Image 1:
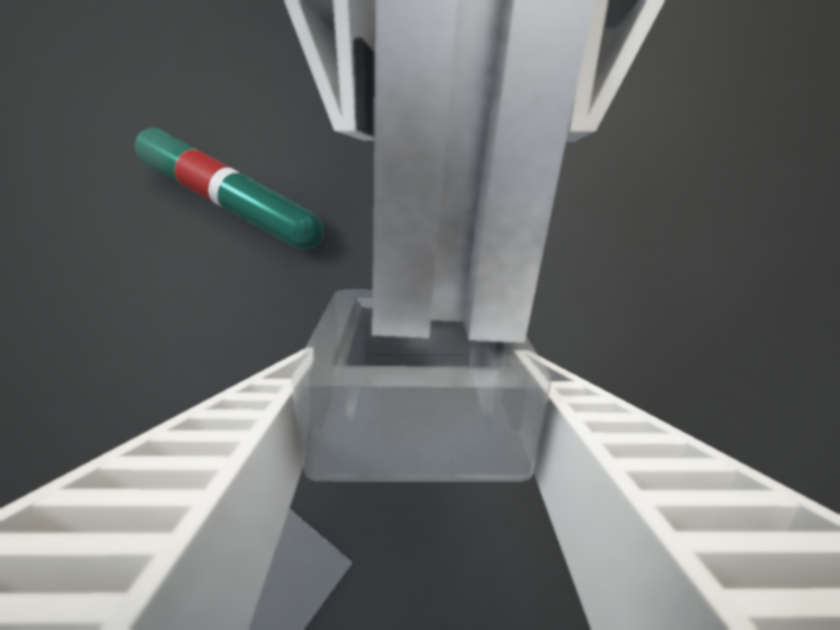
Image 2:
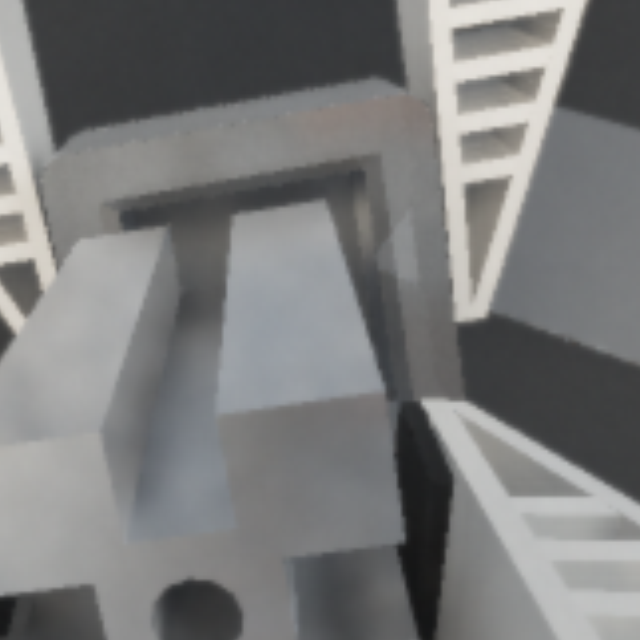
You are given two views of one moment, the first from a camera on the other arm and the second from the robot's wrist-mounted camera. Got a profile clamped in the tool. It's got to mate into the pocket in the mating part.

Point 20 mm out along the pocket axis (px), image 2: (269, 365)
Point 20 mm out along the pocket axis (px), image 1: (422, 242)
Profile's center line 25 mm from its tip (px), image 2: (214, 415)
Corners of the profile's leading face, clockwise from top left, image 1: (383, 283), (494, 289), (524, 342), (372, 335)
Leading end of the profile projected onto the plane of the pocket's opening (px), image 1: (442, 324)
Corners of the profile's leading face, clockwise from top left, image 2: (78, 239), (325, 199), (359, 431), (126, 464)
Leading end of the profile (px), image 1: (443, 308)
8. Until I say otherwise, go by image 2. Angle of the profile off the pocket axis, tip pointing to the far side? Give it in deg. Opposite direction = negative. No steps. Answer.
-0.4
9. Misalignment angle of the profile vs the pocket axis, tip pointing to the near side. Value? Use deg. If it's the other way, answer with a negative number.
0.4
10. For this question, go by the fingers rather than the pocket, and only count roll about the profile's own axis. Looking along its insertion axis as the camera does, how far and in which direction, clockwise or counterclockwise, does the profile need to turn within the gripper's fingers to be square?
It needs to turn 11.3° clockwise in the fingers.
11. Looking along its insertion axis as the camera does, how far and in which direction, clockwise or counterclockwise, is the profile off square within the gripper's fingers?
It's 11.3° counterclockwise off square in the fingers.
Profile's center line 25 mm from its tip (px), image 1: (454, 197)
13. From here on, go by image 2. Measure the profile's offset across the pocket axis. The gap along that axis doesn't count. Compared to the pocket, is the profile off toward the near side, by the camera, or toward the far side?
Toward the far side, 1.5 mm.
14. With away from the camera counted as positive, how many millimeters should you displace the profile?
-1.5 mm
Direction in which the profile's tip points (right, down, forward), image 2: [0.05, -0.30, 0.95]
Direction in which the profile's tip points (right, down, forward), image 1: [-0.06, 0.91, 0.41]
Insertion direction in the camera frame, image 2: [0.01, -0.29, 0.96]
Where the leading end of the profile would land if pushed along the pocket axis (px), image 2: (221, 327)
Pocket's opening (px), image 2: (261, 312)
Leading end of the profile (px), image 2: (221, 337)
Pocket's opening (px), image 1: (420, 326)
